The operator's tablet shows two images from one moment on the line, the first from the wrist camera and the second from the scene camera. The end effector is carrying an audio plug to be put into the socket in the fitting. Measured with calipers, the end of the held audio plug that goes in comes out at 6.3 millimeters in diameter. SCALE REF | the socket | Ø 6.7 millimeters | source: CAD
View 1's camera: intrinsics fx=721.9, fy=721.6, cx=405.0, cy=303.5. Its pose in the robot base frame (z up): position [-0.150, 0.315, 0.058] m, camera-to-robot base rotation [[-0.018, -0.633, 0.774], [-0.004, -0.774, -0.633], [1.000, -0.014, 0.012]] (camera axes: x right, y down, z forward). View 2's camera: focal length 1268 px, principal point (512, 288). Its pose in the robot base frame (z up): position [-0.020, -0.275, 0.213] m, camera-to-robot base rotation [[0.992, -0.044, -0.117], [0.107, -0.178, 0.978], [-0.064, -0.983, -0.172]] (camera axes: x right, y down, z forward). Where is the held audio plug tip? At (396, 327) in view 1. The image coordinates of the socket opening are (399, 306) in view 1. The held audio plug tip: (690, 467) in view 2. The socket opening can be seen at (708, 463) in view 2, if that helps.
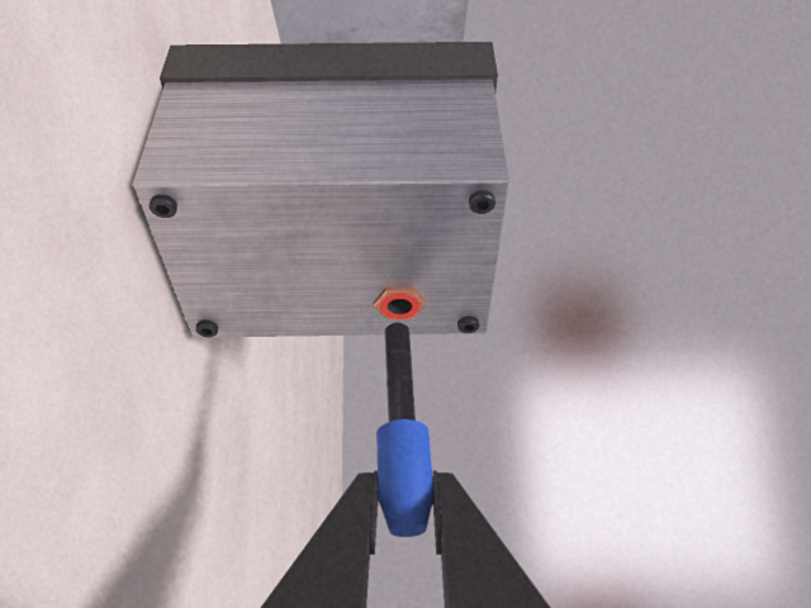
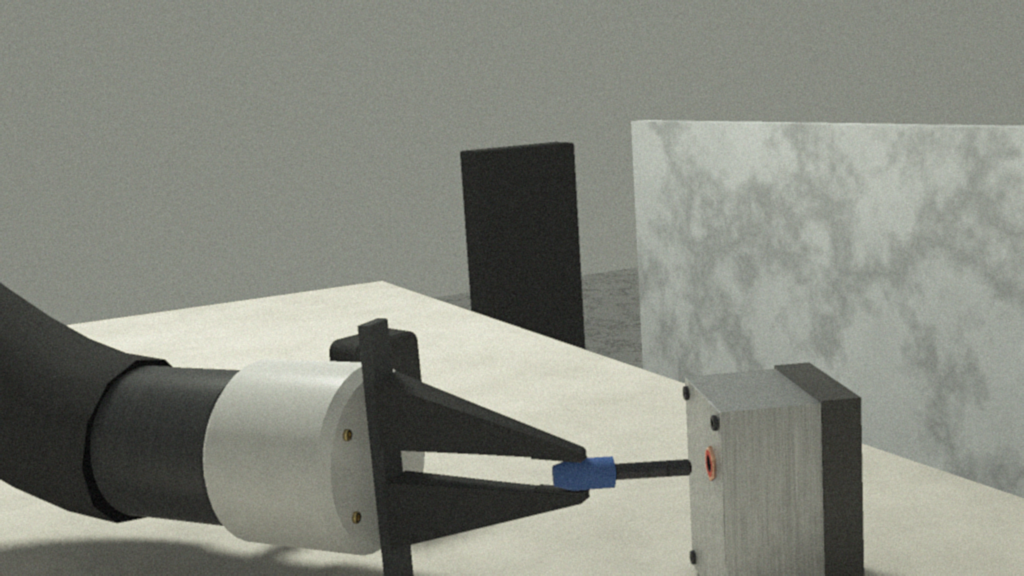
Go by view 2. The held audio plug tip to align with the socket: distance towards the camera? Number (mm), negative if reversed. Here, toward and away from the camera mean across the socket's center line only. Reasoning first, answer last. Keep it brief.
View 2: tip at (690, 467), socket at (708, 463)
View 1: tip at (396, 327), socket at (399, 306)
Let g be the gap along the axis, d the offset away from view 2's camera, and s the offset downward in view 2
s ≈ 0.7 mm
In view 2 it looks 7.0 mm out along the axis: 0.97 g + 0.22 d = 7.0
In view 1 it looks 5.3 mm out along the axis: 0.78 g - 0.59 d + 0.2 s = 5.3
Solving: g = 7.1 mm, d = 0.6 mm
Answer: +0.6

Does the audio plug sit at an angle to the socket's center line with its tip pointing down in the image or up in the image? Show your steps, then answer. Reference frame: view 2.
Tip at (690, 467)
50 mm back along its center line: (561, 475)
If it were straight, that would be at (561, 479)
The difference has a component of 4.0 px up in the image
At about 2.67 px/mm, that's 4.0 / 2.67 = 1.5 mm
Its back end leans asin(1.5 / 50) = 2° that way, so its tip points down in the image
Answer: down

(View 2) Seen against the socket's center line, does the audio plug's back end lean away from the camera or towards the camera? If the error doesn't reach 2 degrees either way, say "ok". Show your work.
If it were straight, the audio plug would be seen about 78° from end-on
It's seen about 77° from end-on
Its back end leans 78 - 77 = 1° towards the camera, so its tip points away from the camera
Answer: ok

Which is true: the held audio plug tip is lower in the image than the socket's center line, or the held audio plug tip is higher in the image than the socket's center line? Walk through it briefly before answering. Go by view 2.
Tip at (690, 467), socket at (708, 463)
Gap along the axis ≈ 7.1 mm
Pushed straight in, it lands at (708, 465)
Its miss has a component of 1.8 px down in the image
Scale that way ≈ 2.65 px/mm
Offset = 1.8 / 2.65 = 0.7 mm
Answer: lower
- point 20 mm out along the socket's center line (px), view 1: (400, 370)
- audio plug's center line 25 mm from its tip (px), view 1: (401, 413)
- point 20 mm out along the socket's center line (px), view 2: (657, 468)
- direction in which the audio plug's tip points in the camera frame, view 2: [0.99, -0.05, 0.10]
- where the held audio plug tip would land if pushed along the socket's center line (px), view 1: (396, 306)

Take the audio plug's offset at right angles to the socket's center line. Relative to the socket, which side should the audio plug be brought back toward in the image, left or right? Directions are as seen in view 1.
Right

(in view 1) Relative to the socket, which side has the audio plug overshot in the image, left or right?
Left
